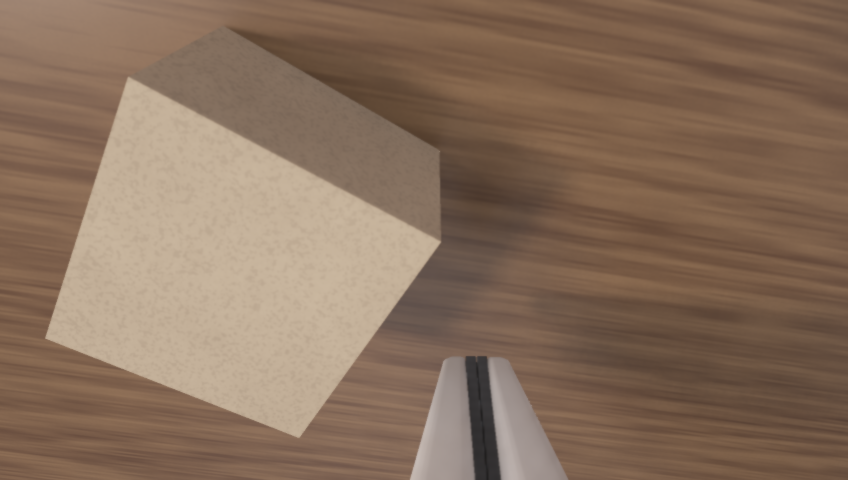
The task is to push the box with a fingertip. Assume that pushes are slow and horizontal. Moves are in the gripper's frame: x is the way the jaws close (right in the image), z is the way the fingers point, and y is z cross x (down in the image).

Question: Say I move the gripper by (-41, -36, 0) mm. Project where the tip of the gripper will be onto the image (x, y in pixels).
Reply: (277, 231)

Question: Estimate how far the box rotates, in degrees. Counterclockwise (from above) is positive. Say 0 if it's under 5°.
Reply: 19

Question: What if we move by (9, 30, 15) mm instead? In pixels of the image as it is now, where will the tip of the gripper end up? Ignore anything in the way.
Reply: (500, 407)

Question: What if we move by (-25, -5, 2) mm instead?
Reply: (367, 343)

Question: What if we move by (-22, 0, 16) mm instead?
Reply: (388, 320)

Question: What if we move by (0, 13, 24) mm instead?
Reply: (468, 339)

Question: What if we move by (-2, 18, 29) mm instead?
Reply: (459, 343)

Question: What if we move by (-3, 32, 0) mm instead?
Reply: (459, 455)

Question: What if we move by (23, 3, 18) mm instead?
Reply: (560, 327)
